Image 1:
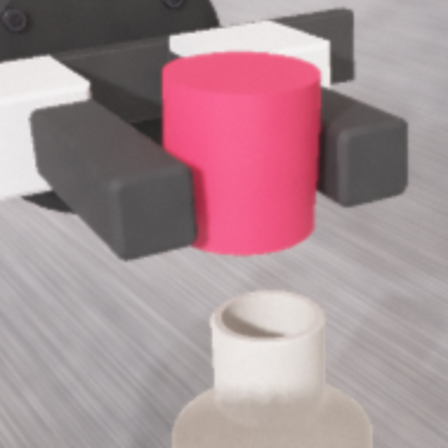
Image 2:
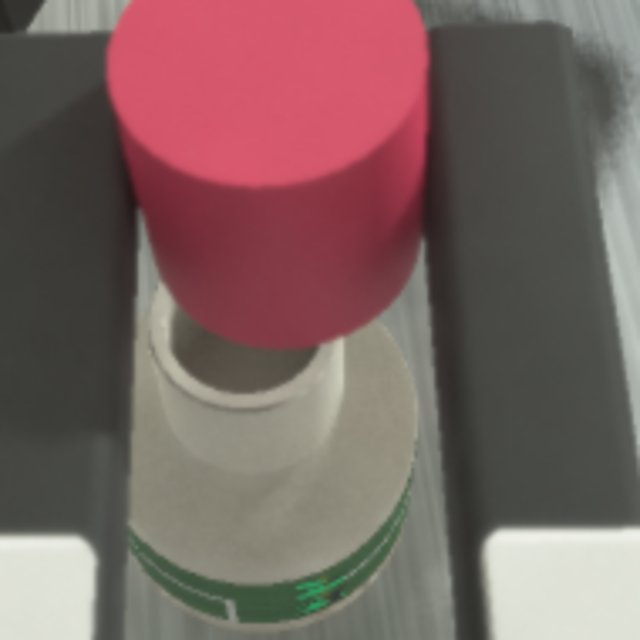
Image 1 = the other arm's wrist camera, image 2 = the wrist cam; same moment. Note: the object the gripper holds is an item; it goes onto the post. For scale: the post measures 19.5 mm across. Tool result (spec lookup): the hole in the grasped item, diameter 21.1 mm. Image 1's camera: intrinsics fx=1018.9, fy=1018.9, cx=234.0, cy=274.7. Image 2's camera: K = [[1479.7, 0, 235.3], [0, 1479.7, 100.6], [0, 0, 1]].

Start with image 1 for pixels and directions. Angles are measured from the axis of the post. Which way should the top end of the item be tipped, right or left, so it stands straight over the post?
It should be tipped left.

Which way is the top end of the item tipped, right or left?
It's tipped right.

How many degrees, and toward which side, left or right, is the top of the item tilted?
2.9 degrees, right

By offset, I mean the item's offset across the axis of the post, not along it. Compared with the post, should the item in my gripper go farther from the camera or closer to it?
It should go farther from the camera.

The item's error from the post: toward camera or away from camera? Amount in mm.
Toward camera, 2 mm.

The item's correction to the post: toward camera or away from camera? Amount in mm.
Away from camera, 2 mm.

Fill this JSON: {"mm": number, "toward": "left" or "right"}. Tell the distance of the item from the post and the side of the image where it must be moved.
{"mm": 4, "toward": "right"}

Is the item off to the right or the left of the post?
It's off to the left.

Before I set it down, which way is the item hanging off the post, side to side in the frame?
Left
